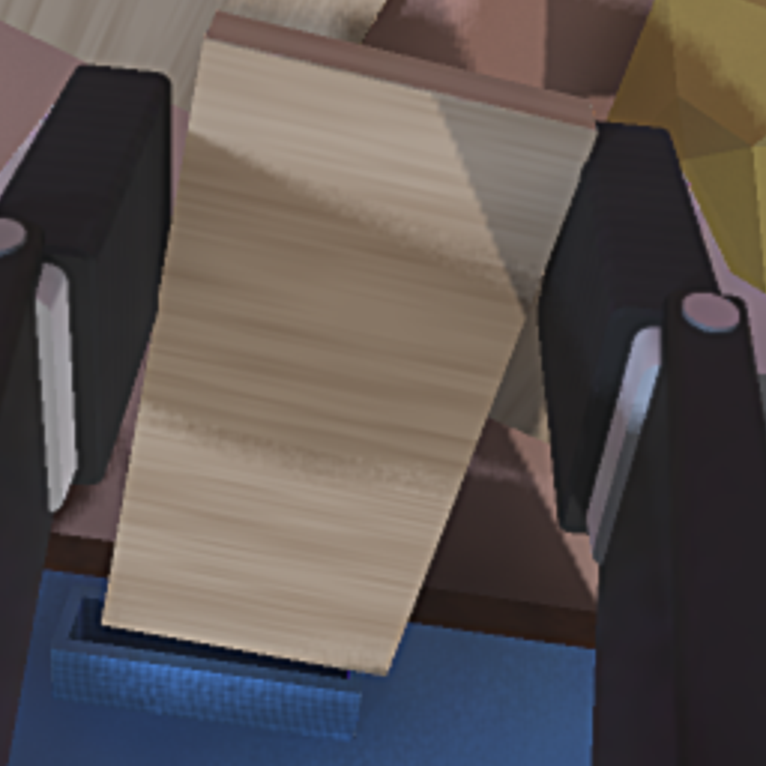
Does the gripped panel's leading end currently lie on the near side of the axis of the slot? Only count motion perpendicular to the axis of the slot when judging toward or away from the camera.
Yes

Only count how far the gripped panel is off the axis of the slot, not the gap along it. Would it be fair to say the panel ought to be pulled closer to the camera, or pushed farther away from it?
pushed

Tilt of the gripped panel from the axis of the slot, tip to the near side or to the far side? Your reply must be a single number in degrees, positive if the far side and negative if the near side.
1

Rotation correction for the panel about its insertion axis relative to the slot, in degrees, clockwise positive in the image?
+2

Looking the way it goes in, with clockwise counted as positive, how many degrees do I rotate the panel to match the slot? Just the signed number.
+2

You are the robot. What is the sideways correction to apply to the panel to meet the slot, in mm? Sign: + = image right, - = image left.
-4.7 mm

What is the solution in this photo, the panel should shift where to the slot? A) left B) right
A

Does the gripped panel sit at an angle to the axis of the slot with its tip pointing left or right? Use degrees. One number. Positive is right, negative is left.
-6

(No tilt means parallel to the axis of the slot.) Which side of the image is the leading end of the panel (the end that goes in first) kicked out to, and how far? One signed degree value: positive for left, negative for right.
6°

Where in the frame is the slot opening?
(214, 637)

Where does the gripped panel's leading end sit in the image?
(248, 631)

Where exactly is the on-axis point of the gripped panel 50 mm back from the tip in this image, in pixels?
(323, 362)

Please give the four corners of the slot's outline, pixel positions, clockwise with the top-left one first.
(82, 596), (354, 636), (349, 679), (67, 638)

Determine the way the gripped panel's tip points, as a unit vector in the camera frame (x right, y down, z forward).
[-0.24, 0.81, 0.53]

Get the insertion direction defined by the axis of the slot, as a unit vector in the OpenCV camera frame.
[-0.14, 0.83, 0.53]

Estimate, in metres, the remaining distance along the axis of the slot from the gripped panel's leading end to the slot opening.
0.0062 m

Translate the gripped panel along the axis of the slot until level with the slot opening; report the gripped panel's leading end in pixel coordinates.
(245, 659)
